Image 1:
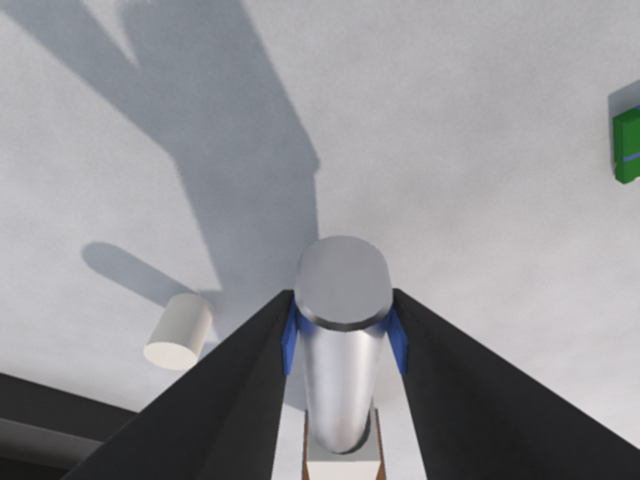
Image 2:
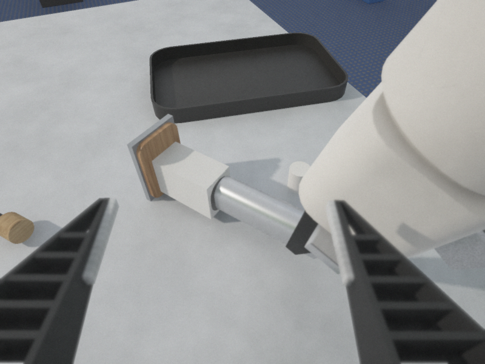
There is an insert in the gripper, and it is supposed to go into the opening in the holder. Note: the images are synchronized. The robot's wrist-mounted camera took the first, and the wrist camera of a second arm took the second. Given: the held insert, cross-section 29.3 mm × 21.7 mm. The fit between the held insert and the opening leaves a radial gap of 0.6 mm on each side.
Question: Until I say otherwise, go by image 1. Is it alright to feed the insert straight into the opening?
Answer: No. Tilt the insert's back end 2° away from the camera, pivoting on its tip. Shift the insert 2.0 mm right. Then slide it straight in.
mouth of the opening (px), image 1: x=341, y=410
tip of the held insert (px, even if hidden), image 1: x=336, y=411
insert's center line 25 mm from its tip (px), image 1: x=338, y=383
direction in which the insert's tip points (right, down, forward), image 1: [0.00, 0.76, 0.65]
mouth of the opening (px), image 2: x=220, y=193
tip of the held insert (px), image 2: x=222, y=191
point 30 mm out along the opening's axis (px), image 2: x=254, y=210
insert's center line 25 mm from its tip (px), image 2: x=250, y=205
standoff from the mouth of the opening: 0.7 mm
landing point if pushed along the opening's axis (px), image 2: x=221, y=191
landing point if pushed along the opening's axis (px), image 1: x=336, y=411

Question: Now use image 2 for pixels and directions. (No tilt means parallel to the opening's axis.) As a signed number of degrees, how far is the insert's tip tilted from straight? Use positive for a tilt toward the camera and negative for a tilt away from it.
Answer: -2°

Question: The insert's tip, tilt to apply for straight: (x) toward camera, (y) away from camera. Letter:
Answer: x
